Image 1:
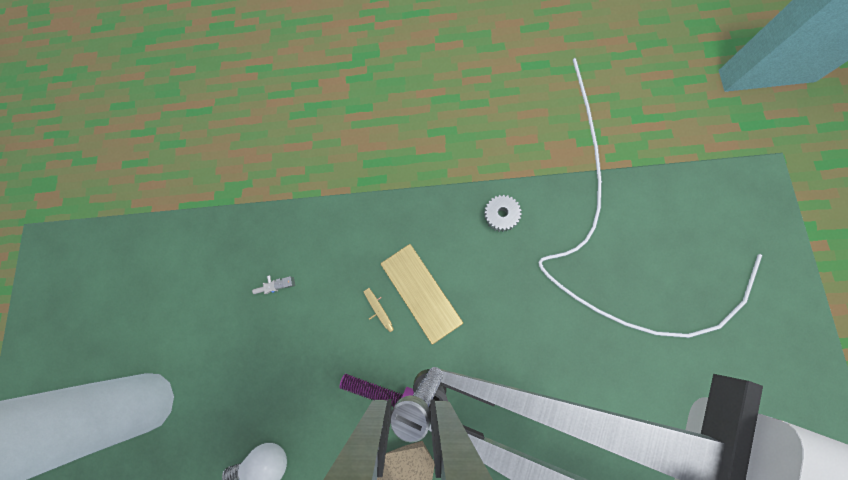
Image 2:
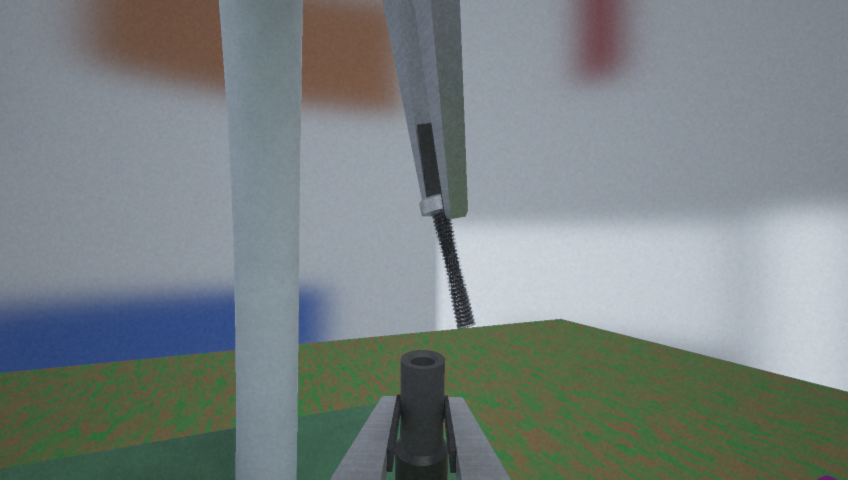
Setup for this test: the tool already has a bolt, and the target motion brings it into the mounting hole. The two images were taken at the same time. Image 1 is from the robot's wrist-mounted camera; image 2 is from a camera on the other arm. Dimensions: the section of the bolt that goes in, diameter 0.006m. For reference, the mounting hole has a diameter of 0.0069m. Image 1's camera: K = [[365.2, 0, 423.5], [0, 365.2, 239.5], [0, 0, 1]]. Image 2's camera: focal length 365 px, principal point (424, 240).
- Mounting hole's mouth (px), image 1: (432, 405)
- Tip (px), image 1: (435, 374)
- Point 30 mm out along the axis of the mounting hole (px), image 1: (437, 431)
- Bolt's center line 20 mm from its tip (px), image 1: (423, 395)
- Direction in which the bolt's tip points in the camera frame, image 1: [0.22, 0.02, 0.97]
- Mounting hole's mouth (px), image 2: (422, 358)
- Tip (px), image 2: (466, 326)
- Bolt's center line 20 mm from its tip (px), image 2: (451, 259)
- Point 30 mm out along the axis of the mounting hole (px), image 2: (424, 254)
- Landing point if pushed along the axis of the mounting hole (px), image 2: (465, 353)
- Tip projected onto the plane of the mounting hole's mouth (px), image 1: (434, 370)
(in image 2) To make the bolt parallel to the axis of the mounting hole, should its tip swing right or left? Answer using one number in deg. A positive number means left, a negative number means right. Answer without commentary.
14
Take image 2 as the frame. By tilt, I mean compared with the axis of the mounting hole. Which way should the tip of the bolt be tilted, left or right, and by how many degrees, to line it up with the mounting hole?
Left, 14 degrees
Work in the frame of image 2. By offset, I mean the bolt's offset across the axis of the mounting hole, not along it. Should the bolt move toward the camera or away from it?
toward
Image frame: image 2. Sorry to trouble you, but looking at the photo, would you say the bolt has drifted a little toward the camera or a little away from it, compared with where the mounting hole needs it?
away
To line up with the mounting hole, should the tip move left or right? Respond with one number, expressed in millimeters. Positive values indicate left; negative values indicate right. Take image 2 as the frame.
12.3
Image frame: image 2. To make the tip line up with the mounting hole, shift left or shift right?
Left
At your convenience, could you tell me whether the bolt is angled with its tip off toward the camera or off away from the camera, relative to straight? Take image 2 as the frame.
Toward
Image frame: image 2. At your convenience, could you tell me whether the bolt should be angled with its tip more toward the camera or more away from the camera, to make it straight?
Away
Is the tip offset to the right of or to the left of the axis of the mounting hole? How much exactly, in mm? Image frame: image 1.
Right, 0.7 mm
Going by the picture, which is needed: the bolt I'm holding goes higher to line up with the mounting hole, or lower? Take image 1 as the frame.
lower
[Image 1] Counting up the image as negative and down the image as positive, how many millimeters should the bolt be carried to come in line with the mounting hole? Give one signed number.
+13.1 mm
